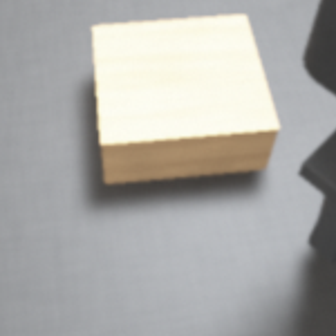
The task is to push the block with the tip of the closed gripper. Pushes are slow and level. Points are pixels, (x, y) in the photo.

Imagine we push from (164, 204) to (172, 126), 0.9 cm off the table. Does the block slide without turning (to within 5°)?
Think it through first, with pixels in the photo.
In the photo, it goes mostly up.
The center of mass is at (177, 96). Projected to the push's height, it's at (177, 105).
The push's line passes through the center of mass.
Pushing up, through the center of mass, slides it with almost no turn.
Answer: Yes.
